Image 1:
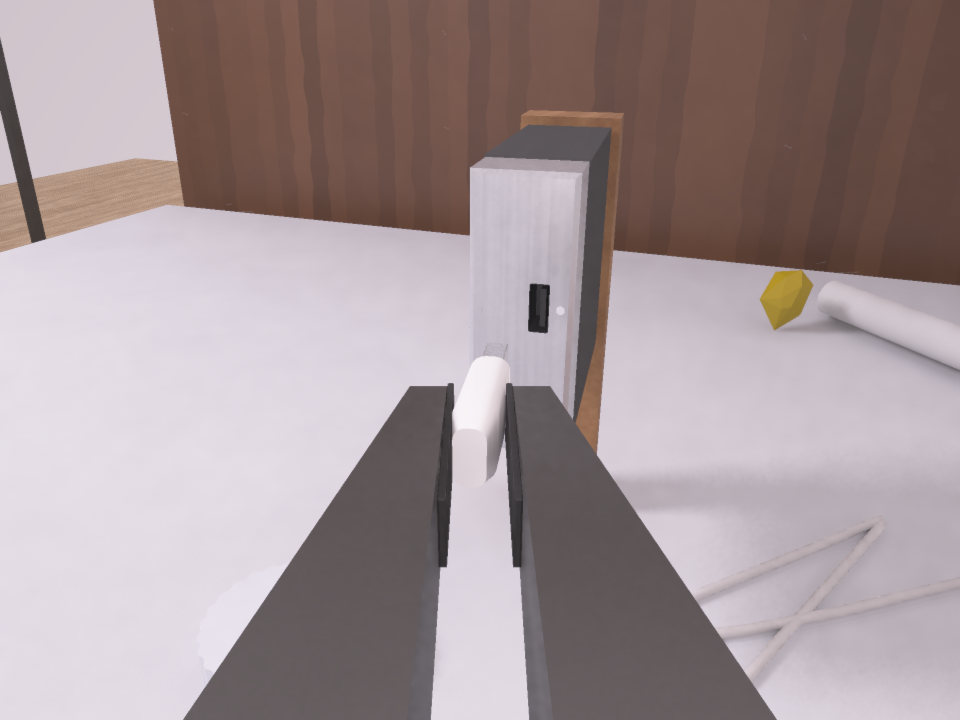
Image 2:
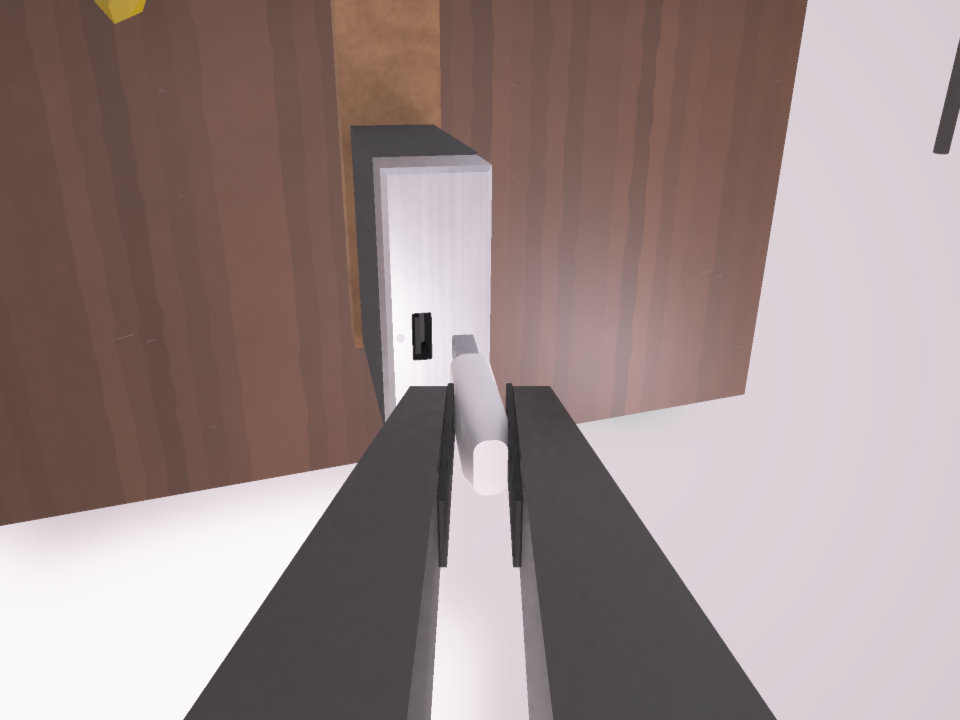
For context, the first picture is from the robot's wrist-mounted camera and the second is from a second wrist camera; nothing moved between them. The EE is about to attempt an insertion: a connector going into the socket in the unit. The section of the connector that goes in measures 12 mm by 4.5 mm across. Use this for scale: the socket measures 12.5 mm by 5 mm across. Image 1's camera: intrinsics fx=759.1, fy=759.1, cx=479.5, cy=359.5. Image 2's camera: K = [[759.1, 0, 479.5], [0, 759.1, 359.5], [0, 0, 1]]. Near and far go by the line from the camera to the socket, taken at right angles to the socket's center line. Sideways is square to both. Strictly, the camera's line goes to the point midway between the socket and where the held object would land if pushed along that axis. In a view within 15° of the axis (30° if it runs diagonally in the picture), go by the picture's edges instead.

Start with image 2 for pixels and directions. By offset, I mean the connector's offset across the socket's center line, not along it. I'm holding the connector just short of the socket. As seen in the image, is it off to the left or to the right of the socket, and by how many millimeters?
To the right, 6.0 mm

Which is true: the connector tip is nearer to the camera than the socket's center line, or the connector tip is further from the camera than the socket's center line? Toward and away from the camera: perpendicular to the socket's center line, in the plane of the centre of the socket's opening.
Nearer

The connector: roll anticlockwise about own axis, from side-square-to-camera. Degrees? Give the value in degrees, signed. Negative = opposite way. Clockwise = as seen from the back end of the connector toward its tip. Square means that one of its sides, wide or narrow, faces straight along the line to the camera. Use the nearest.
-13

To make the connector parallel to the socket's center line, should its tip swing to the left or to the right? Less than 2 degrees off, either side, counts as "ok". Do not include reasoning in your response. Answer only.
Left

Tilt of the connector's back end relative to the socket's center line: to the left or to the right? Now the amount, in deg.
6 degrees left
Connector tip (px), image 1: (497, 369)
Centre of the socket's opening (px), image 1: (538, 308)
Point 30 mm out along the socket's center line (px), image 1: (515, 356)
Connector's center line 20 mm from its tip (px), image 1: (485, 407)
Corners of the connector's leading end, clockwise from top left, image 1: (487, 342), (508, 343), (507, 395), (486, 394)
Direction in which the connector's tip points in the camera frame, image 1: [0.13, -0.35, 0.93]
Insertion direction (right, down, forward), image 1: [0.23, -0.39, 0.89]
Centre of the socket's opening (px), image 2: (422, 336)
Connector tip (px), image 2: (462, 359)
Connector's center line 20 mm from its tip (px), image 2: (474, 406)
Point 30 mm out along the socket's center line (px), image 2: (444, 388)
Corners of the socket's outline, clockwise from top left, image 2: (411, 313), (431, 312), (432, 359), (412, 360)
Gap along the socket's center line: 26.8 mm
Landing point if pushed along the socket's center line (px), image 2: (439, 317)
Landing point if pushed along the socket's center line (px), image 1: (519, 325)

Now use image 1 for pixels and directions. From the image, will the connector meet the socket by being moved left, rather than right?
No
